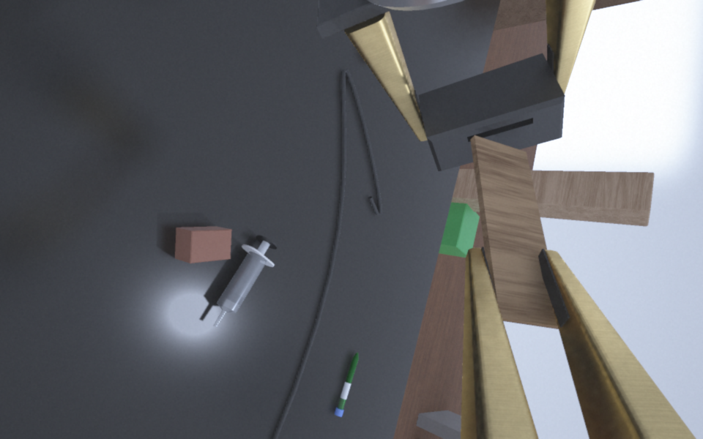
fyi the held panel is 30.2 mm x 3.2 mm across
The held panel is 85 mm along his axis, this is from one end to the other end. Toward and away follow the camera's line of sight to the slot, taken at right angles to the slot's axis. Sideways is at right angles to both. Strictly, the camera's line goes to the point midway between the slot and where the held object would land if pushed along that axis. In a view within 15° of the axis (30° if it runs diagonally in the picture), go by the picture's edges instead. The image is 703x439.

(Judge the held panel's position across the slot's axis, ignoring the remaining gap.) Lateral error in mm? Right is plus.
-2.6 mm

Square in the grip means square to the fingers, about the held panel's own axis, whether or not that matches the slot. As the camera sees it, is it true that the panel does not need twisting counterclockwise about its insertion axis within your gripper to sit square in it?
No

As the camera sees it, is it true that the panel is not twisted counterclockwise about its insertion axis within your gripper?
Yes

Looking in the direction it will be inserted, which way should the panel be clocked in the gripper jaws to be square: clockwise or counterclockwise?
Counterclockwise

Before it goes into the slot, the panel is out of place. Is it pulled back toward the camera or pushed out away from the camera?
Pushed out

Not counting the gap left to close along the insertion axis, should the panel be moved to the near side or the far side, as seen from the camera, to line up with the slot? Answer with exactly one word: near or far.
near

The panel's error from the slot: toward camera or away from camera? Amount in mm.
Away from camera, 1.9 mm.

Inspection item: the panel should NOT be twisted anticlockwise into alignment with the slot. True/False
False

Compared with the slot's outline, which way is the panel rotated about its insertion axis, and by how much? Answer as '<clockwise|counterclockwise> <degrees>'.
clockwise 43

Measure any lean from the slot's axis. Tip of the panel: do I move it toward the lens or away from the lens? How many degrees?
Away from the lens, 3°

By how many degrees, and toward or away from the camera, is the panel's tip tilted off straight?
3 degrees, toward the camera.

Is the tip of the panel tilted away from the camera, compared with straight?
No

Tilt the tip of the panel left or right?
Left
